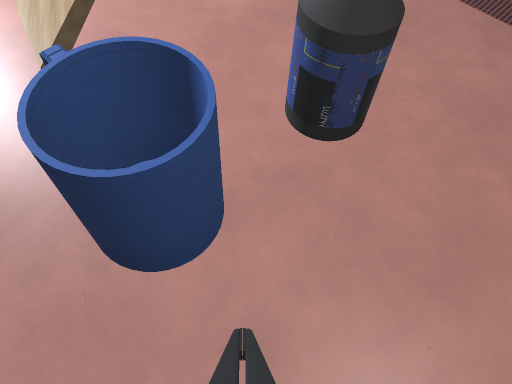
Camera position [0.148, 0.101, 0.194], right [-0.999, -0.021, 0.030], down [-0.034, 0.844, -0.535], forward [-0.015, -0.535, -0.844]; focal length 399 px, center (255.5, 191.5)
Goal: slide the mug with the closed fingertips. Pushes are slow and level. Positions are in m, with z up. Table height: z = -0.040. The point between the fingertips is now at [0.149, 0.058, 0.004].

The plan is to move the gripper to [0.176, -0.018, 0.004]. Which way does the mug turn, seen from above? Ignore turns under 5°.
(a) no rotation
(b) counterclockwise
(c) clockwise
b

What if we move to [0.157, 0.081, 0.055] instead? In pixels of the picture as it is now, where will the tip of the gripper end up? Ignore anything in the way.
[215, 369]

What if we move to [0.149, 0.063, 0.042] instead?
[242, 322]

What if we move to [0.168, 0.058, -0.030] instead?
[207, 346]

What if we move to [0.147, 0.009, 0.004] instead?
[250, 237]

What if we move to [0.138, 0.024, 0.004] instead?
[267, 264]

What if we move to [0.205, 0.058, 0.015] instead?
[115, 322]
